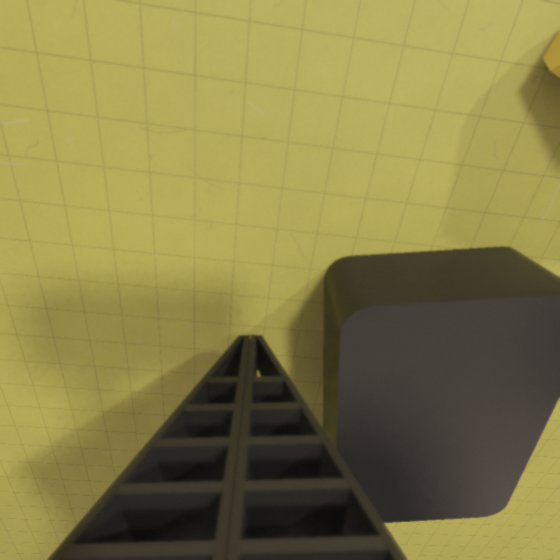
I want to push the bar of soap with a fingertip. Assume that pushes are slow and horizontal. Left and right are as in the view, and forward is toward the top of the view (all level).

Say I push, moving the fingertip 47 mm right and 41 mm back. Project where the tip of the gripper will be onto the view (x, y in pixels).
[387, 440]

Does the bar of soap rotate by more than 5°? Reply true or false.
true

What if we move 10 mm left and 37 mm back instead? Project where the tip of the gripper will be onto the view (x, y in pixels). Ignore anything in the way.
[228, 436]

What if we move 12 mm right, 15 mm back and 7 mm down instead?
[291, 372]

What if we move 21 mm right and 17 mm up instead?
[329, 396]
